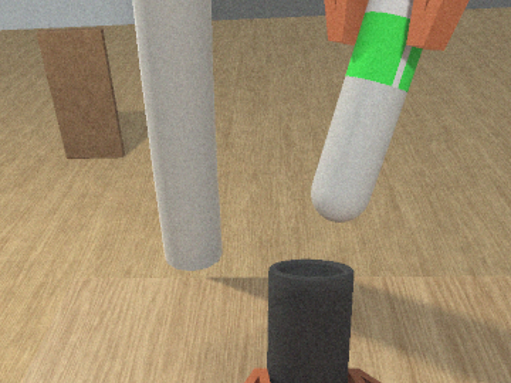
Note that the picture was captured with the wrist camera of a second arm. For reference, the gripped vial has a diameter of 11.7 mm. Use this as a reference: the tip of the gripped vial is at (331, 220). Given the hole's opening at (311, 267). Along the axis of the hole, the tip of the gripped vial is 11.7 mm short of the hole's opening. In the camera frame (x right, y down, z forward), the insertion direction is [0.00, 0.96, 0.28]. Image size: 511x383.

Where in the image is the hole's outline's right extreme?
(344, 269)

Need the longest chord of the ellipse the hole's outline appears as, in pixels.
65

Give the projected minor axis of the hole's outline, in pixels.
15

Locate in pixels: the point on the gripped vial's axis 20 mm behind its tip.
(364, 119)

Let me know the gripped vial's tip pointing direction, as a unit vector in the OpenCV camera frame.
[-0.25, 0.91, 0.33]

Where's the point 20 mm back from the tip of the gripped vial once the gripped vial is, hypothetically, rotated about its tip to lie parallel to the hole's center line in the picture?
(336, 115)

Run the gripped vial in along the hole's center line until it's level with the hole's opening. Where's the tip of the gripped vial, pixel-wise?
(328, 277)

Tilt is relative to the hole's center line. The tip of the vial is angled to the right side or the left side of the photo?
It is angled to the left side.

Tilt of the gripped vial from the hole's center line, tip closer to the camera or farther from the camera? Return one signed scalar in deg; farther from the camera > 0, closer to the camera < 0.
1

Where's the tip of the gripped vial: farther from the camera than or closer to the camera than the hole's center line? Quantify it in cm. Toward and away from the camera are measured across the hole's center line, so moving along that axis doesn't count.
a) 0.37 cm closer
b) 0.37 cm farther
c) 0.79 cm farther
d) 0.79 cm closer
d

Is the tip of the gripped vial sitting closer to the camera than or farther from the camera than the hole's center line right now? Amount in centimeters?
0.79 cm closer

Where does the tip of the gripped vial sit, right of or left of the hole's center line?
Right

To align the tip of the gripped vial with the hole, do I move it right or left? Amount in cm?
0.38 cm left
